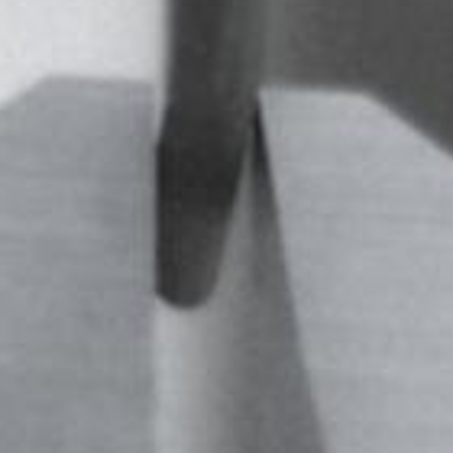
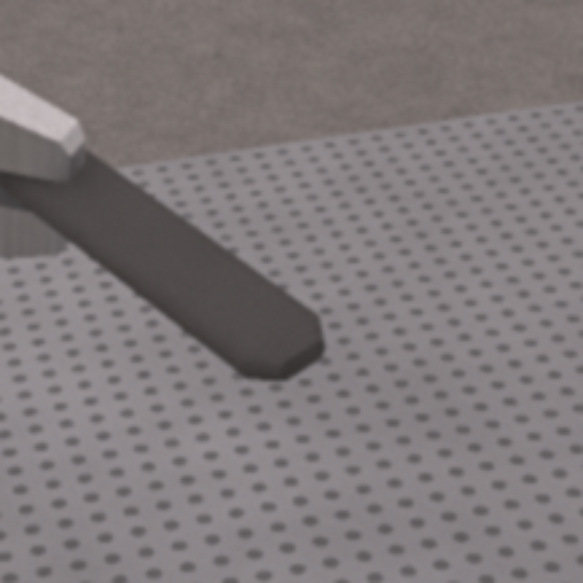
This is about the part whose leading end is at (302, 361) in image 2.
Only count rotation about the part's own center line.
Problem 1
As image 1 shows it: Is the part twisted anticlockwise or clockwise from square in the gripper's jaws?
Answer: clockwise
